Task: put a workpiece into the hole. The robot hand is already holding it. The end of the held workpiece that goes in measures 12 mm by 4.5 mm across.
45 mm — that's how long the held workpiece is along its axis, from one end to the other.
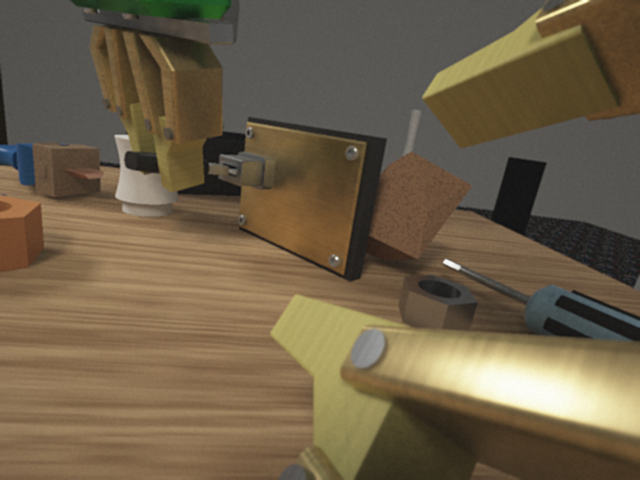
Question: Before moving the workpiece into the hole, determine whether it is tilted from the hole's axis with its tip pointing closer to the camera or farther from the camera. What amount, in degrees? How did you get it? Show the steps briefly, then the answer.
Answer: Tip at (222, 169)
30 mm back along its center line: (165, 164)
If it were straight, that would be at (165, 168)
The difference has a component of 0.4 px farther from the camera
At about 1.03 px/mm, that's 0.4 / 1.03 = 0.4 mm
Its back end leans asin(0.4 / 30) = 1° that way, so its tip points closer to the camera
Final answer: 1° closer

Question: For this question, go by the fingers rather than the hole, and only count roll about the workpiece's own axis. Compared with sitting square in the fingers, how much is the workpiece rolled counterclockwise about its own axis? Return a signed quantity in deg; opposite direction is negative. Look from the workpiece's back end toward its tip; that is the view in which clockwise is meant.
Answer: 9

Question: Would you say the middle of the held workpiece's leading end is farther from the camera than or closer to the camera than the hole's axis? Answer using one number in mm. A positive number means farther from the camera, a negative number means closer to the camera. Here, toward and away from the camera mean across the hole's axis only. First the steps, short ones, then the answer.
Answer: Tip at (222, 169), hole at (229, 170)
Gap along the axis ≈ 2.3 mm
Pushed straight in, it lands at (226, 169)
Its miss has a component of 2.9 px farther from the camera
Scale that way ≈ 1.12 px/mm
Offset = 2.9 / 1.12 = 2.6 mm
Final answer: 2.6
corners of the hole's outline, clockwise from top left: (222, 162), (237, 167), (236, 177), (222, 172)
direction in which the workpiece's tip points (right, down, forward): [0.68, -0.05, 0.73]
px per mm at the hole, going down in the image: 2.0
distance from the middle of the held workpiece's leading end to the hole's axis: 2.6 mm
